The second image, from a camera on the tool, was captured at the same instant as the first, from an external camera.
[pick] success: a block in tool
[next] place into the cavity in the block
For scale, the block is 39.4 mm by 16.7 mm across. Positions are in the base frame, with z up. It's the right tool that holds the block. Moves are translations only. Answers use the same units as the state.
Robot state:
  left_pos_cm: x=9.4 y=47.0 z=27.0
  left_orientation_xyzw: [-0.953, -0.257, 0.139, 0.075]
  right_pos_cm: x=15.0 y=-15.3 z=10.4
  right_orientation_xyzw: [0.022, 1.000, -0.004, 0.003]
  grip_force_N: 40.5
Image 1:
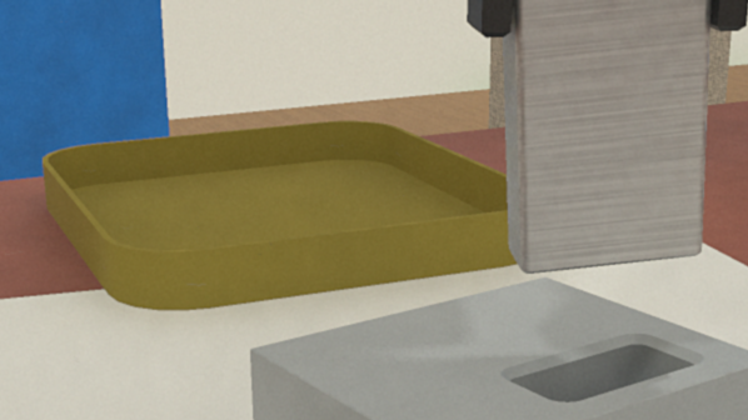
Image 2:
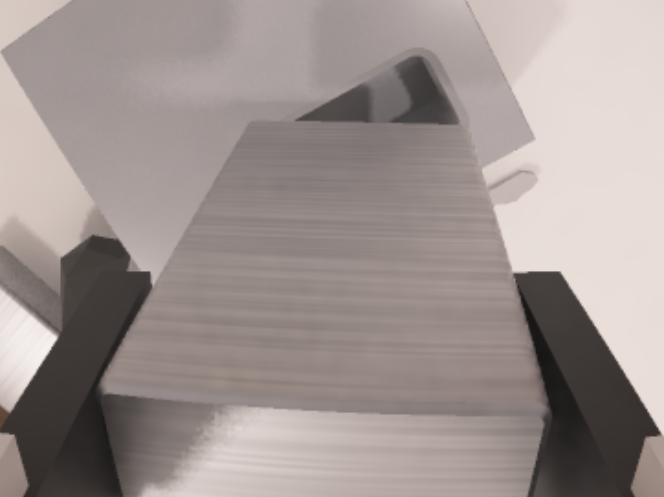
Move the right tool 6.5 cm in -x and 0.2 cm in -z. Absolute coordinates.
x=8.5 y=-15.3 z=10.2
